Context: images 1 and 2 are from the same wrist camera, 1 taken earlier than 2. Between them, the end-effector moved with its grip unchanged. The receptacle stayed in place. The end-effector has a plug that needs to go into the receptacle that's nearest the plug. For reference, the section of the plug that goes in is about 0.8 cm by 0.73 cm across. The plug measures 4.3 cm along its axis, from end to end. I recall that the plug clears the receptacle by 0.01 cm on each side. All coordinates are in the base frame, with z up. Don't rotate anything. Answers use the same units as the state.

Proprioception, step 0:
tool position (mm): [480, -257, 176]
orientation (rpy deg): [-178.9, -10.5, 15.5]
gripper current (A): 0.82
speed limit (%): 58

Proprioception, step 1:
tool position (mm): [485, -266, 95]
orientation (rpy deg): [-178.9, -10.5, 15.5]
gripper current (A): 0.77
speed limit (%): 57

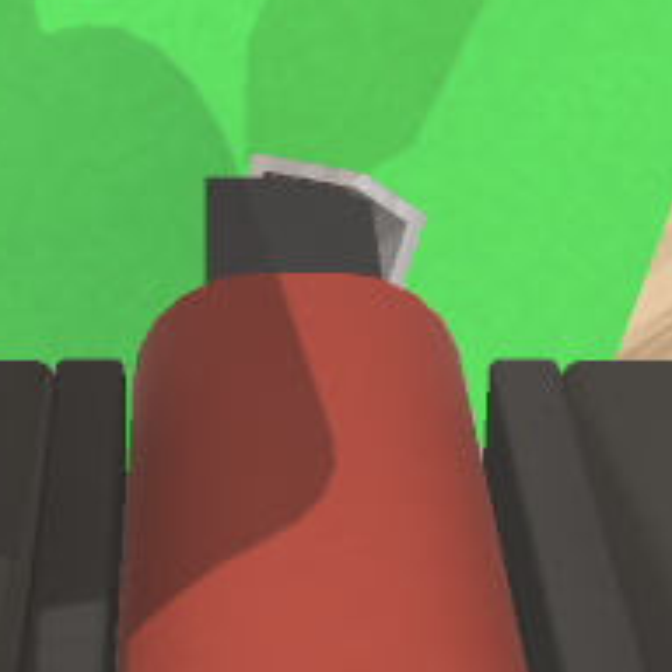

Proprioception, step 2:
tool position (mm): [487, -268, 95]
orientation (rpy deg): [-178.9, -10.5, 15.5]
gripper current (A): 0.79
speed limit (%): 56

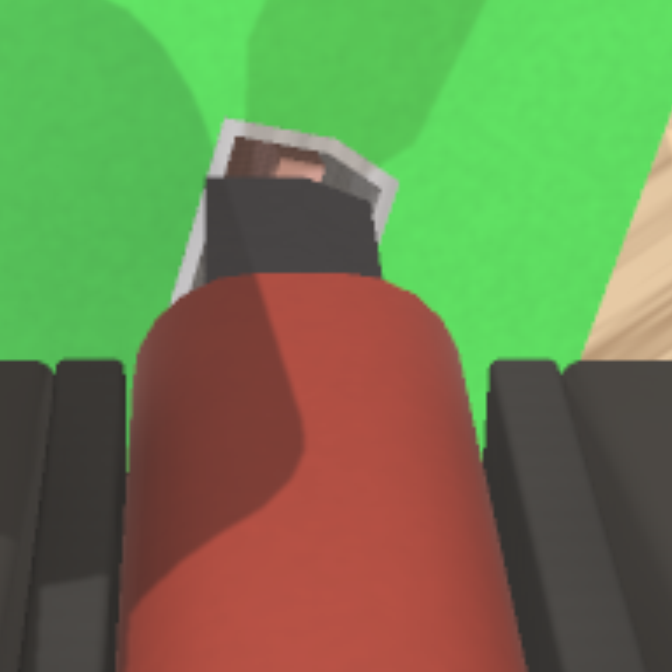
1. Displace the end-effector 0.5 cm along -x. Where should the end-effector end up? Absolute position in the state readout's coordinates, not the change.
[482, -268, 95]

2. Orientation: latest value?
[-178.9, -10.5, 15.5]
